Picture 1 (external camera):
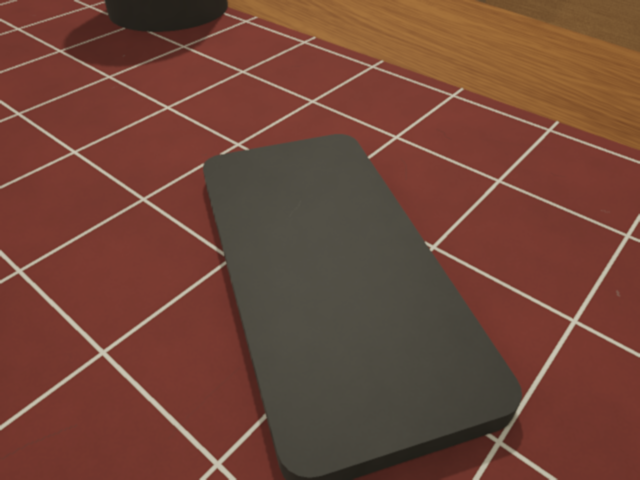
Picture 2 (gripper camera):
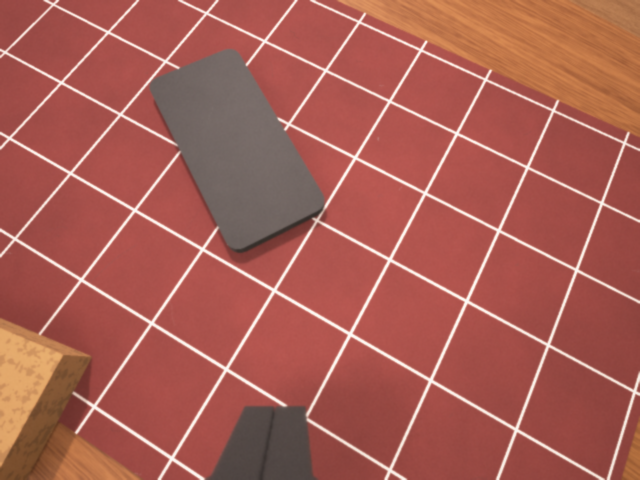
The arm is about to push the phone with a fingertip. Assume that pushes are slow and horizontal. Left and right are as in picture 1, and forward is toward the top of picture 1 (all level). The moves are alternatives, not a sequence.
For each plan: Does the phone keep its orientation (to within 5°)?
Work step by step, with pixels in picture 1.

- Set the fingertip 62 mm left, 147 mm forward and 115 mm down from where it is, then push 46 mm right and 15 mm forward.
Center of mass: (328, 261)
Path: (171, 300) to (315, 266)
Looking along the push, its line passes 1 mm right of the center of mass.
That leaves almost no lever to turn it.
Answer: Yes

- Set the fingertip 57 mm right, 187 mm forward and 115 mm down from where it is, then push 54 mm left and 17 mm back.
Center of mass: (328, 261)
Path: (508, 217) to (367, 250)
Looking along the push, its line passes 1 mm right of the center of mass.
That leaves almost no lever to turn it.
Answer: Yes
